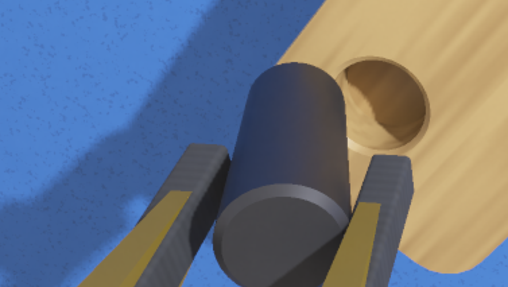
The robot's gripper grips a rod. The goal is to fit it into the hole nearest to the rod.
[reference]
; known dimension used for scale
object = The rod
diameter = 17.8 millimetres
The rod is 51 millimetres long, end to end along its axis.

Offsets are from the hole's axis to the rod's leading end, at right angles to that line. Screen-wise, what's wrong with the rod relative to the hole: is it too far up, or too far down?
It's too far up on the screen.

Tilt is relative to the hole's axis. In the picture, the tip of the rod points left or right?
left
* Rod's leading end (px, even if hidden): [297, 104]
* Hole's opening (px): [376, 108]
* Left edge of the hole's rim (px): [327, 107]
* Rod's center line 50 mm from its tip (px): [284, 244]
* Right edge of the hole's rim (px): [424, 109]
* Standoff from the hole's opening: 3.9 mm
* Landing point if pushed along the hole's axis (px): [304, 97]
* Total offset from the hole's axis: 14.2 mm
